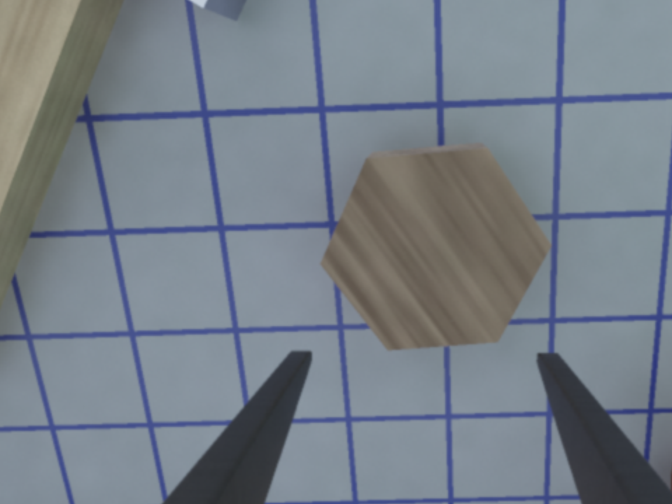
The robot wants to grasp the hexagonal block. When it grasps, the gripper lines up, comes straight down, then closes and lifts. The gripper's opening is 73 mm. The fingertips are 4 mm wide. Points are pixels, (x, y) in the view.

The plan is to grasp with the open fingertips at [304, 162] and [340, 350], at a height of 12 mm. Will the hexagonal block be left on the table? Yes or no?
Yes
